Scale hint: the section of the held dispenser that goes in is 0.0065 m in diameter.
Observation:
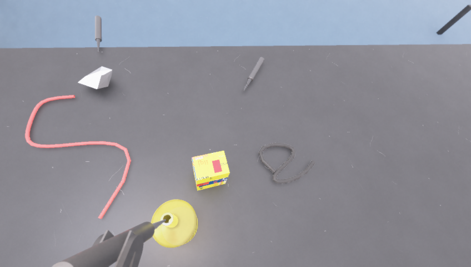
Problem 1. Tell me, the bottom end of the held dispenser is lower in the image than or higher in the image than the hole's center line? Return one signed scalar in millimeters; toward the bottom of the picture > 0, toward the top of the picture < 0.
1
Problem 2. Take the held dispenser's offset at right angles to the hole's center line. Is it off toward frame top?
No
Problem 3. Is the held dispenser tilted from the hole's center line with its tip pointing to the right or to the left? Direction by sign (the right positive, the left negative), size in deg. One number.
9.6
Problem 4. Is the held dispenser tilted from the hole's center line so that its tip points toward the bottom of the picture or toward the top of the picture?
up
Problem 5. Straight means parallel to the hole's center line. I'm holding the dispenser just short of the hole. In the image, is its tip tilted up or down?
Up
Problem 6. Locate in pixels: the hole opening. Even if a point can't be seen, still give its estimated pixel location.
[166, 218]
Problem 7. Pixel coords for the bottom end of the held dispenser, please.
[165, 219]
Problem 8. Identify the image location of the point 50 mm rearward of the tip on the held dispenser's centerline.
[134, 237]
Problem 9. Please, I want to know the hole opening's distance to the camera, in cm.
20.2 cm
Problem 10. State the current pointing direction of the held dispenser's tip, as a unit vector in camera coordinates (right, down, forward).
[0.03, 0.21, 0.98]
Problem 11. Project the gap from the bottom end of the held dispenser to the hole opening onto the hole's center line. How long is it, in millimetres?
Can't tell exactly from nearly end-on: roughly 0 to 19 mm. A look from the side would settle it.
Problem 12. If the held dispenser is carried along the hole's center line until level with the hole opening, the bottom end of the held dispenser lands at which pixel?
[166, 220]
